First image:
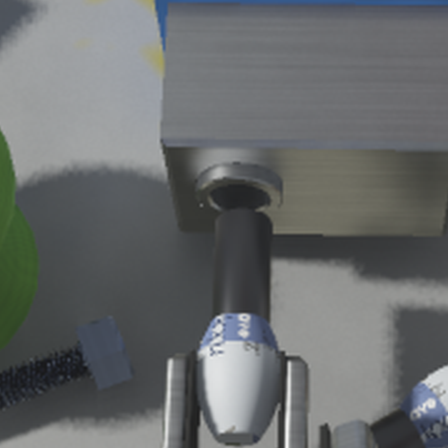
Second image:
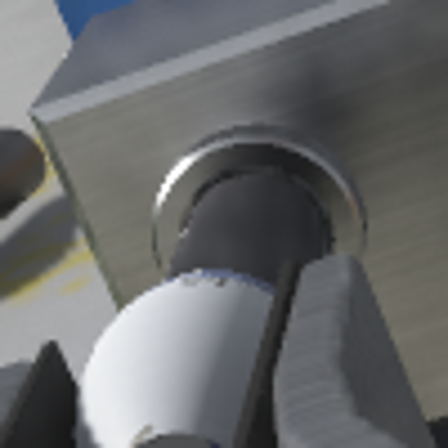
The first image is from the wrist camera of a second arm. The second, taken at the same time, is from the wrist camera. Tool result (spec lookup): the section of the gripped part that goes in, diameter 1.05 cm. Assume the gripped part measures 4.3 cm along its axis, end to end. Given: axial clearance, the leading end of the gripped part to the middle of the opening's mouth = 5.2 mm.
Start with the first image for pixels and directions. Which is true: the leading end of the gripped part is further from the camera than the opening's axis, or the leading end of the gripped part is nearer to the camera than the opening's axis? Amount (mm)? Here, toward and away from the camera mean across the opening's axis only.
1.5 mm nearer

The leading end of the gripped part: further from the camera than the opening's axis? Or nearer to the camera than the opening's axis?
Nearer

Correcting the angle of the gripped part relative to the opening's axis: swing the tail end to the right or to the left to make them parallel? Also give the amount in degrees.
0°

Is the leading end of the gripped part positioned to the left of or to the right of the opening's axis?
Right

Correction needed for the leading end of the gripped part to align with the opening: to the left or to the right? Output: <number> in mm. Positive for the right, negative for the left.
-1.0

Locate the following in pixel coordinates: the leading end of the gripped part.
(244, 221)

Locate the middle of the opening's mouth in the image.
(239, 199)

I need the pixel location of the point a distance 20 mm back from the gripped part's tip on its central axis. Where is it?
(240, 320)

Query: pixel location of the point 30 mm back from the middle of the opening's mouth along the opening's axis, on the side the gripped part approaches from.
(233, 348)

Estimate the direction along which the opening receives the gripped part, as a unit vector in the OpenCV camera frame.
[0.02, -0.95, 0.30]

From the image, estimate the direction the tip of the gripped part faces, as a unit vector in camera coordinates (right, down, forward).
[0.02, -0.95, 0.30]

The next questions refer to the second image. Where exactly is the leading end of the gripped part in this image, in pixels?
(256, 241)

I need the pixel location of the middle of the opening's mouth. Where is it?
(256, 239)

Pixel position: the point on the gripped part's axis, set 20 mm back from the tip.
(225, 344)

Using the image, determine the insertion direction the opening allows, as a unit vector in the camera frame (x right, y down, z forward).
[0.01, -0.35, 0.94]

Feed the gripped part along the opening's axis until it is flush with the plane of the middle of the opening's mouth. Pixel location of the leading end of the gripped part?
(263, 217)

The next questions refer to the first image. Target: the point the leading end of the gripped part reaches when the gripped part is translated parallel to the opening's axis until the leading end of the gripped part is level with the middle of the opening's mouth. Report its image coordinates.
(245, 196)

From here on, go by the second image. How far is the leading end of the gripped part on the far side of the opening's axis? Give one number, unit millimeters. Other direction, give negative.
-1.8

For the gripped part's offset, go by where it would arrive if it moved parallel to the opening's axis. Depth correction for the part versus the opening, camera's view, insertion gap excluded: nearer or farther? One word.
farther
